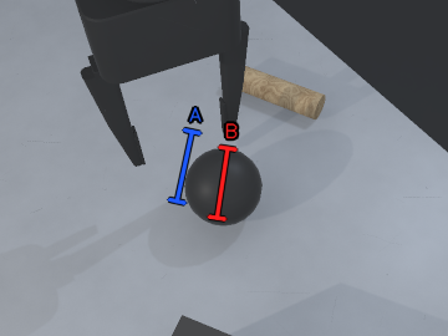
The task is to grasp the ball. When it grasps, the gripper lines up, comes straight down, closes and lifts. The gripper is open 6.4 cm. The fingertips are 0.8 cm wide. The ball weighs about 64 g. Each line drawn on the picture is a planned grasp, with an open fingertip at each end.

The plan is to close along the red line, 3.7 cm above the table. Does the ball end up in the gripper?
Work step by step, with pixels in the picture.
Open fingertips: (217, 217) and (227, 148)
Way in: clear.
The fingers overlap it by 2.2 cm from their tips.
Width at the pads: 5.6 cm
Once gripped, the pads press on it about 10° from head-on.
Weight: about 64 g
Center of mass: (223, 186), 0.1 cm horizontally from the middle of where it's gripped
The pads can hold that.
Answer: Yes.
